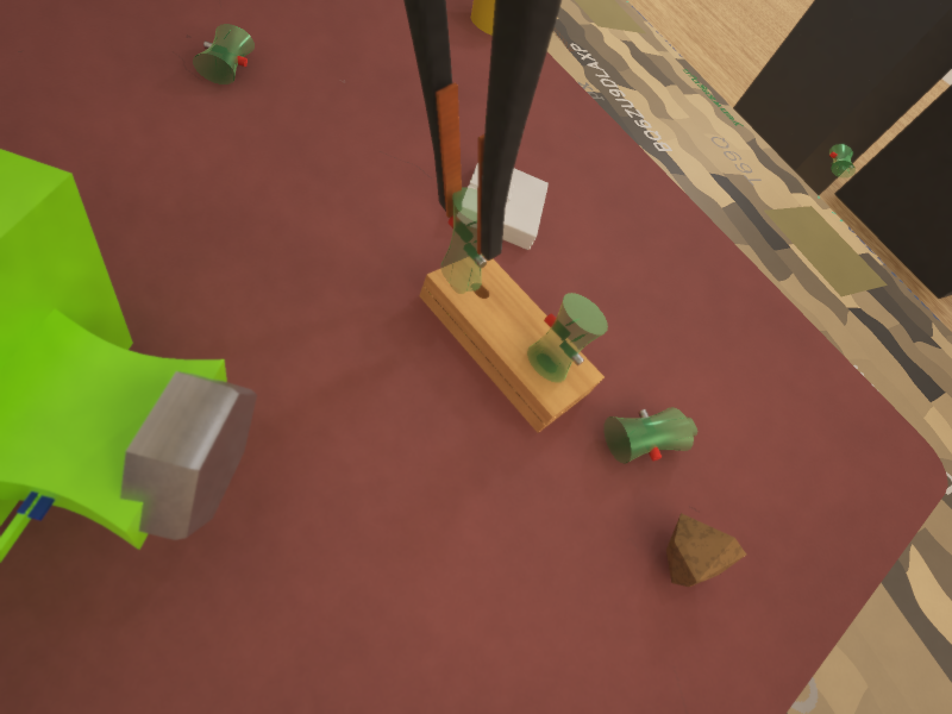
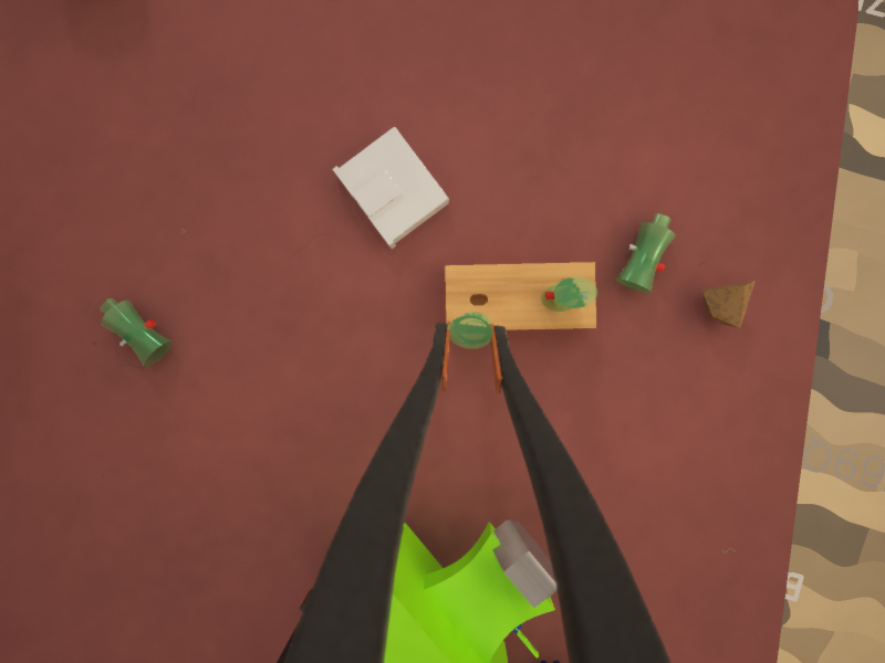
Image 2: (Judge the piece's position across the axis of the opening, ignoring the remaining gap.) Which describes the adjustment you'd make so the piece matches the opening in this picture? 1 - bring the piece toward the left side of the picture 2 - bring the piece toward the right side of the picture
2

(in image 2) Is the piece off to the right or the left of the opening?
It's off to the left.

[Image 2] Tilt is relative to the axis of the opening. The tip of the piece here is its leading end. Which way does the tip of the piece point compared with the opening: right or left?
Right

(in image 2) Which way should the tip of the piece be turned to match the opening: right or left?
Left

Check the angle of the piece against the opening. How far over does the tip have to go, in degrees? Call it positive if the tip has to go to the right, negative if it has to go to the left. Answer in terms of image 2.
-6°

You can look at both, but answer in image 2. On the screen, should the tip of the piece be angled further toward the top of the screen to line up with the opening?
No

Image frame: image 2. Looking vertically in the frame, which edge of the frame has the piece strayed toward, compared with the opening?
The bottom edge

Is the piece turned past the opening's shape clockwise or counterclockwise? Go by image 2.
clockwise

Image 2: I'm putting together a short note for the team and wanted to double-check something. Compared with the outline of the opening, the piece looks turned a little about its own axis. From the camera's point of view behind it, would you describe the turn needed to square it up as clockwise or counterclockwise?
Counterclockwise
